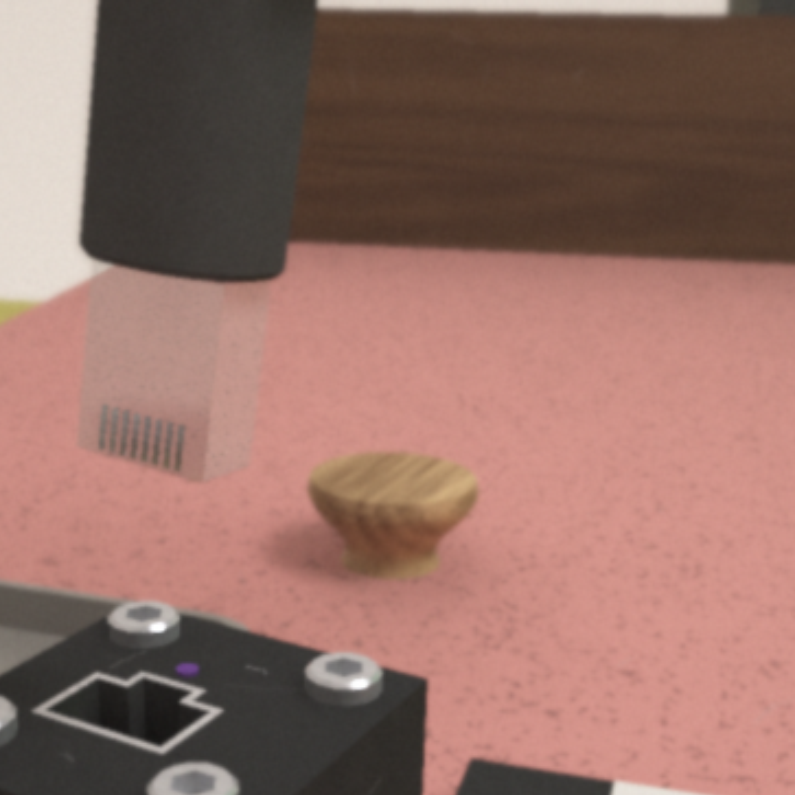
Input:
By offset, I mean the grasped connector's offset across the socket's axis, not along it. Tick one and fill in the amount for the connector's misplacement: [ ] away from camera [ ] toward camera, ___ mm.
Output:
Toward camera, 2 mm

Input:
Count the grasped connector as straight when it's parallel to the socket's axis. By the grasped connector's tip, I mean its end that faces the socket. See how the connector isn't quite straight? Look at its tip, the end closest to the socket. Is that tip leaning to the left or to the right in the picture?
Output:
Left

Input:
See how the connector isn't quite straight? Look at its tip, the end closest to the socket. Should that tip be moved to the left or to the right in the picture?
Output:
Right

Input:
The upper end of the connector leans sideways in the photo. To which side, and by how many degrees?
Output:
Right, 7.1°

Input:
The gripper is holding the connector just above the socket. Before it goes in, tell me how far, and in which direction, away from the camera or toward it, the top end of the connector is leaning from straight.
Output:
1.6 degrees, away from the camera

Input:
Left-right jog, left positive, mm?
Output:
4 mm

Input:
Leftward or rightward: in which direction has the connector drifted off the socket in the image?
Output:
Rightward

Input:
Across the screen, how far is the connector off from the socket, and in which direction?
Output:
4 mm to the right
